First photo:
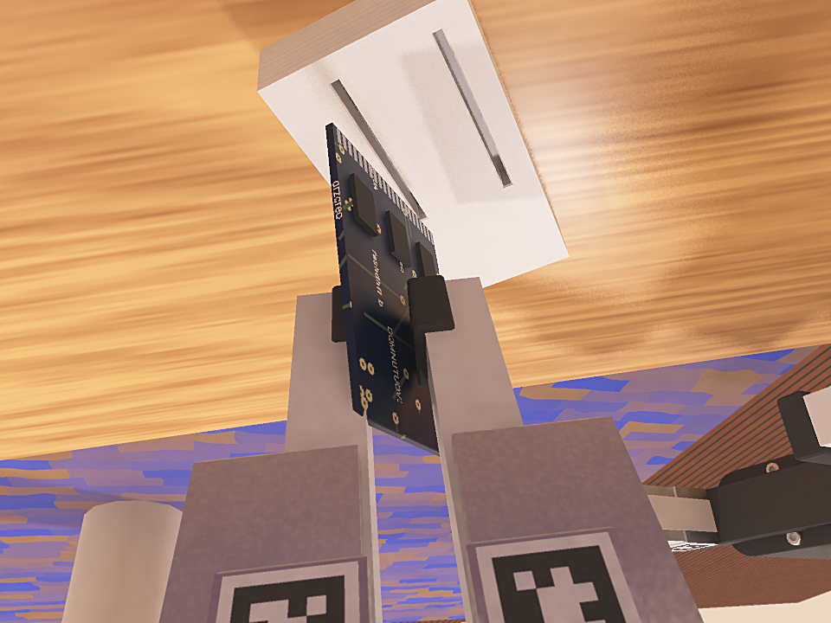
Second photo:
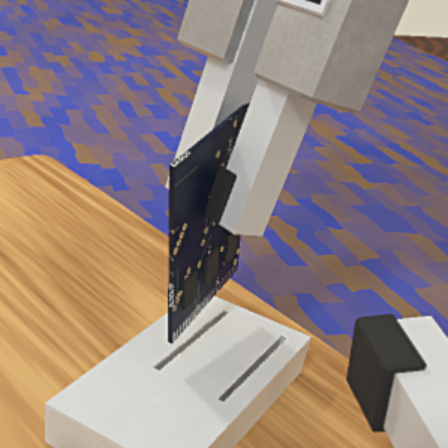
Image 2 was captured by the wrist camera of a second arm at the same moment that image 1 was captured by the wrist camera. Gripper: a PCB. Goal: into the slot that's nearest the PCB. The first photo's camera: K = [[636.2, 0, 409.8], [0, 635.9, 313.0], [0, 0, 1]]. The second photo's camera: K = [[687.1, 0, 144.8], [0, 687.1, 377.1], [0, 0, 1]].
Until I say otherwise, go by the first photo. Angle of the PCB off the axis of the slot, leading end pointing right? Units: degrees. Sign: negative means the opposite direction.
-1.4

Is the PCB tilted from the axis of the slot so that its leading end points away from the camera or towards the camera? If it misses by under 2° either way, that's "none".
towards

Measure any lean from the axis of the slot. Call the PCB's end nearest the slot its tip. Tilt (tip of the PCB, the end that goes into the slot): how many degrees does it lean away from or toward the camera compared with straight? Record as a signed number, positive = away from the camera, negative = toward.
-9.0°

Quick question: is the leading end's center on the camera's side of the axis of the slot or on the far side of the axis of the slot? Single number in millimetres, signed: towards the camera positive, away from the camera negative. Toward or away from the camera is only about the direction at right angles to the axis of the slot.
2.6

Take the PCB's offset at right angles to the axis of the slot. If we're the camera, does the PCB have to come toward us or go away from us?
away from us

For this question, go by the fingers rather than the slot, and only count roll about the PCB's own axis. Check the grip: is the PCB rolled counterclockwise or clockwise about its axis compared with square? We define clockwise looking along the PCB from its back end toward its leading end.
counterclockwise

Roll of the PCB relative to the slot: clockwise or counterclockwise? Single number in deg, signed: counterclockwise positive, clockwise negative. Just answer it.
3.0

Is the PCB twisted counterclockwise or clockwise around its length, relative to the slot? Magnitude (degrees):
counterclockwise, 3.0°
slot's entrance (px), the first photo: (384, 158)
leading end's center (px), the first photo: (385, 186)
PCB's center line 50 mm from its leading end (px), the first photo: (417, 401)
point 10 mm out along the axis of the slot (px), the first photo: (387, 187)
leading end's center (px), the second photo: (204, 304)
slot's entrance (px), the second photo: (193, 337)
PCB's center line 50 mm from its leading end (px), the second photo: (212, 160)
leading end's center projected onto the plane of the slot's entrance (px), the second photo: (199, 335)
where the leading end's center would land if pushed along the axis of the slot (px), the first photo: (381, 150)

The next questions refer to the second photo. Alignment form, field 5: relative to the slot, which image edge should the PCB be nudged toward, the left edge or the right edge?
Left edge

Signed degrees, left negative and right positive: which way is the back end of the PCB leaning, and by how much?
-5.6°

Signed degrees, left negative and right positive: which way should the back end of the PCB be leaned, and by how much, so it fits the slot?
+5.6°
